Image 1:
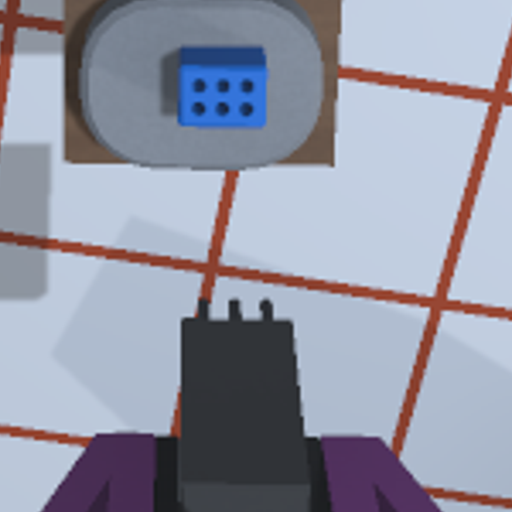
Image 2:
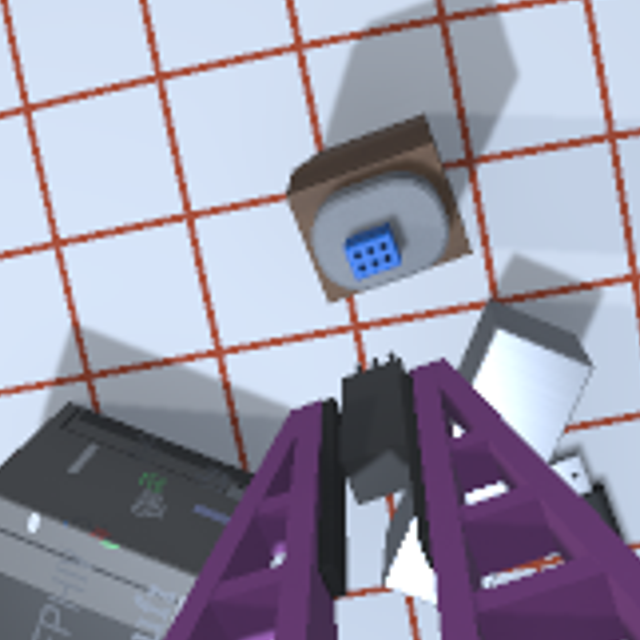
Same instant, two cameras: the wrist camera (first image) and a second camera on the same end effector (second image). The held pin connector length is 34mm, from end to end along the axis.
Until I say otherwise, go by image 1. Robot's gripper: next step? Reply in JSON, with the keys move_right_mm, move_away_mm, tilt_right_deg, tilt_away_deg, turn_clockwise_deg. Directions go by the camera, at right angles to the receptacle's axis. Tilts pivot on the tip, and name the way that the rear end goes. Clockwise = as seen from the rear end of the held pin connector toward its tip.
{"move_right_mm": 0.1, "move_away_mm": 0.2, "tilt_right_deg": 0, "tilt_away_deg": 0, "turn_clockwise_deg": 0}
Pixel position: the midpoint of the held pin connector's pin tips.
(234, 318)
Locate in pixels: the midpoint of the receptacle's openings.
(222, 98)
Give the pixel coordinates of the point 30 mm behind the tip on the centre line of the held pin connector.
(242, 495)
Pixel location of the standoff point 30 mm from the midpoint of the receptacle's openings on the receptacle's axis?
(228, 198)
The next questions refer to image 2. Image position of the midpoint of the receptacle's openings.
(373, 257)
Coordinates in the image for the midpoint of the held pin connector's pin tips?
(378, 368)
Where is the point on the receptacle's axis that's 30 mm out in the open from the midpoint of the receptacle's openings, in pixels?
(375, 306)
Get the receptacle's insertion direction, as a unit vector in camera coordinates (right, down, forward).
[0.04, -0.36, 0.93]
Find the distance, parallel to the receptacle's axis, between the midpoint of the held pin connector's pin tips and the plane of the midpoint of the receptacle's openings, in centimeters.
5.80 cm
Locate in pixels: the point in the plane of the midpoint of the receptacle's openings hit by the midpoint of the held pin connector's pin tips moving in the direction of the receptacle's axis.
(373, 257)
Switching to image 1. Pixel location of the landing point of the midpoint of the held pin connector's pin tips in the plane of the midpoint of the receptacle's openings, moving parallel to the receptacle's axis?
(221, 96)
